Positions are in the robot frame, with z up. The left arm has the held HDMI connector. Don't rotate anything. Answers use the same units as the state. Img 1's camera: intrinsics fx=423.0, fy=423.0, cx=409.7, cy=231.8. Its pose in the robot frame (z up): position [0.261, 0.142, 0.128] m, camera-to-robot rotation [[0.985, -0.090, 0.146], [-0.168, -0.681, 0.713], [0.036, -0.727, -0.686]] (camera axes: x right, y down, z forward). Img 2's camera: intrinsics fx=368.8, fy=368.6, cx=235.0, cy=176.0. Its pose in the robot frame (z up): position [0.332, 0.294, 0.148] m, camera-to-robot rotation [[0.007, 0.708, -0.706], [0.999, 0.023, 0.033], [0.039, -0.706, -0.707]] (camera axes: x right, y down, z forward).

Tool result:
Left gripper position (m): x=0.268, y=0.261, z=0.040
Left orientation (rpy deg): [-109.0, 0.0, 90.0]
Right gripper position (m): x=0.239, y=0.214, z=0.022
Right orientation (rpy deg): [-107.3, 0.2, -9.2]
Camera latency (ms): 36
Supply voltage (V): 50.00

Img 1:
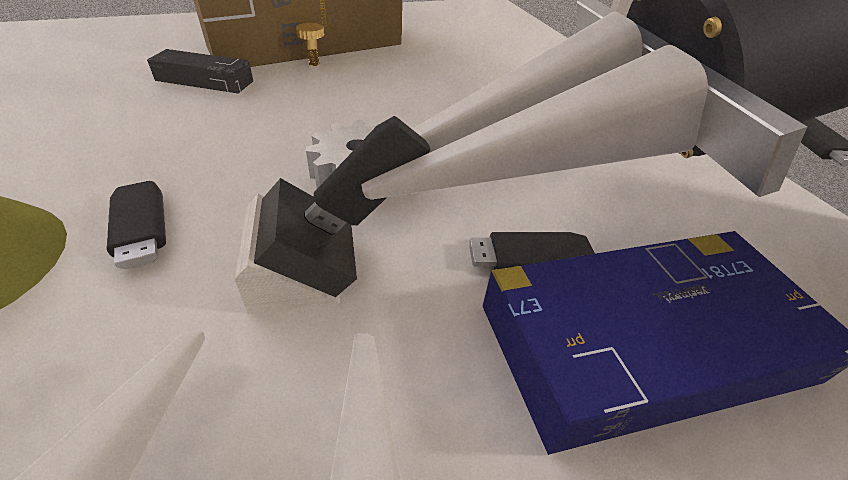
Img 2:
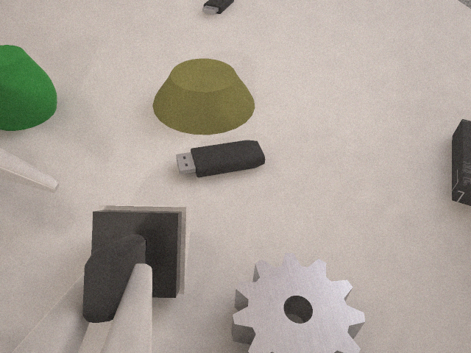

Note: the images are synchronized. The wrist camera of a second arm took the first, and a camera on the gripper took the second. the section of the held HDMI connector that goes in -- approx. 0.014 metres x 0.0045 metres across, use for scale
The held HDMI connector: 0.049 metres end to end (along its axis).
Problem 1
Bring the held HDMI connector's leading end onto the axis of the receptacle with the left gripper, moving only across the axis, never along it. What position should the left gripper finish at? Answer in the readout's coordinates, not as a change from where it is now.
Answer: x=0.268, y=0.261, z=0.040
